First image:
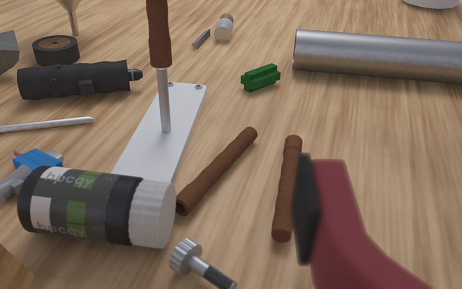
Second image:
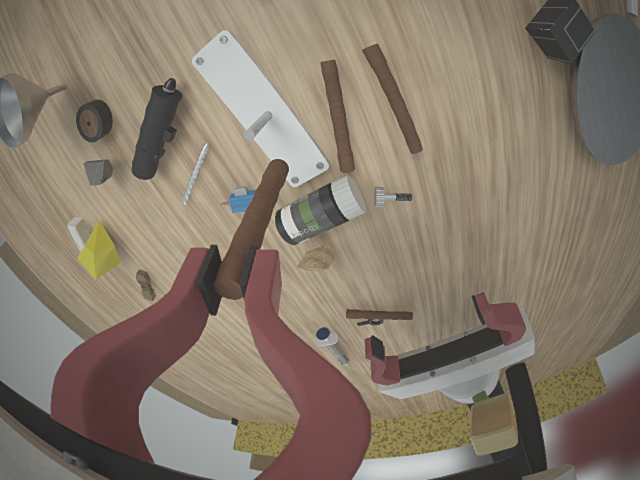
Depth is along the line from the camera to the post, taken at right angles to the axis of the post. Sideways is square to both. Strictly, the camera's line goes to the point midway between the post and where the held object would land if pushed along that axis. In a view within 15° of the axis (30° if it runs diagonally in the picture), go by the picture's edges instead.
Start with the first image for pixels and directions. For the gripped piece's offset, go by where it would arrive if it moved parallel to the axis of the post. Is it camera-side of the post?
Yes.
